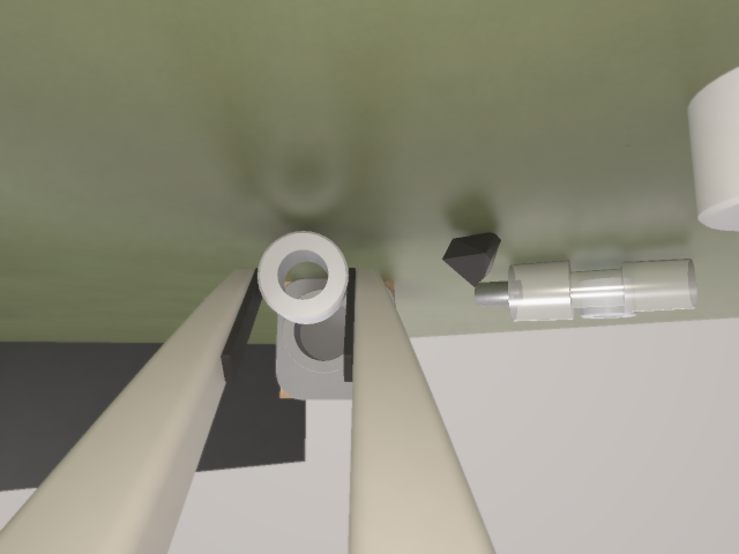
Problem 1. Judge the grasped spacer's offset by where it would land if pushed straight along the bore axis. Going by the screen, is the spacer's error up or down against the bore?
The error is up on the screen.
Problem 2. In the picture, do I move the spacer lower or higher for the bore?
Move it lower in the picture.
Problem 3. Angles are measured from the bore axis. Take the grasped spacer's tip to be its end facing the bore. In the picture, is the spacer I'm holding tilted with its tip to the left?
Yes
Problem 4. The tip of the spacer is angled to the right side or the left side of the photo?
It is angled to the left side.
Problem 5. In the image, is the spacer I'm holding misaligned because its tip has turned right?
No
